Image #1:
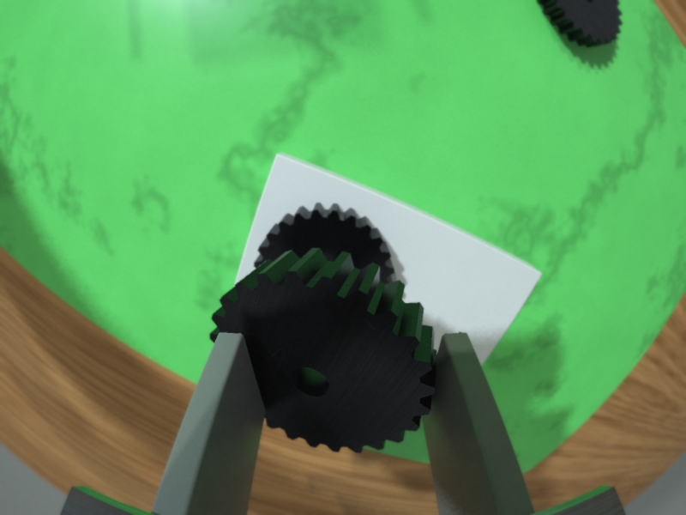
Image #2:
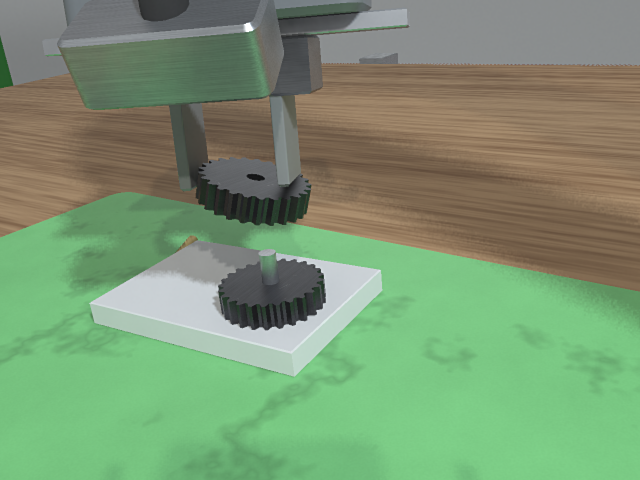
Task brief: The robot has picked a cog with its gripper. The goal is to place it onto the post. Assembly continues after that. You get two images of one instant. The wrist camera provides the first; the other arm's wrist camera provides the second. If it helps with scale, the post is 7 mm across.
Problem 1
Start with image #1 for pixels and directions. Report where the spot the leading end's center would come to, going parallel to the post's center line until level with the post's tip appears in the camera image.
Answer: (331, 297)

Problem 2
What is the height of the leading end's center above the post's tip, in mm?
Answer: 22

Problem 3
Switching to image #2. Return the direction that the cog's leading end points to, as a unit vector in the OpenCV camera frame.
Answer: [-0.18, 0.89, 0.41]

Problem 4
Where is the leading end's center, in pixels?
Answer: (251, 201)

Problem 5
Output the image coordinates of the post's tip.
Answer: (267, 252)

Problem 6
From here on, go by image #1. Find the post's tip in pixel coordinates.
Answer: (320, 300)

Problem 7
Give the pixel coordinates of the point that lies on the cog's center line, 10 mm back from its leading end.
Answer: (310, 381)

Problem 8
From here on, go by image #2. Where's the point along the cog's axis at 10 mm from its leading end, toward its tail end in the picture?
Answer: (255, 178)

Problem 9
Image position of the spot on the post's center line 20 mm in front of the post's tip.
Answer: (260, 206)

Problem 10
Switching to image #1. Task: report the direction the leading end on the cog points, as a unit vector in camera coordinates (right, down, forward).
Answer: [0.27, -0.35, 0.89]

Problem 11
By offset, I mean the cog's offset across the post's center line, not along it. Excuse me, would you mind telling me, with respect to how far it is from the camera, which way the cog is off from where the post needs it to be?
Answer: Too near the camera

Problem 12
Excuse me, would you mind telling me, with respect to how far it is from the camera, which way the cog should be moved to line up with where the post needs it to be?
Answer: Farther from the camera

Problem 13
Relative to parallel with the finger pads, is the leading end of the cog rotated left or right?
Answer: right

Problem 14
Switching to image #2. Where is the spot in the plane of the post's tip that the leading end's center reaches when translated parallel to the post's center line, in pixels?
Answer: (259, 253)

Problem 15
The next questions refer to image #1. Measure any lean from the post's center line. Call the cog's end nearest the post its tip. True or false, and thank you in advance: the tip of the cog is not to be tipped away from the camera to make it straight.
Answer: False

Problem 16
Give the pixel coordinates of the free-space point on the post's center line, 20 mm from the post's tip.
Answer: (314, 345)

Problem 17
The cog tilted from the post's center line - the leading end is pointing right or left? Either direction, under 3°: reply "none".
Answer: right

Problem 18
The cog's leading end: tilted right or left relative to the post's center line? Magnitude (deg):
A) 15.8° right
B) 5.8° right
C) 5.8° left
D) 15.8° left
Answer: A

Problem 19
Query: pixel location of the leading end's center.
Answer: (328, 349)

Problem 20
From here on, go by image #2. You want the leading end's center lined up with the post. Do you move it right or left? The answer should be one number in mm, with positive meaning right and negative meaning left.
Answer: 3
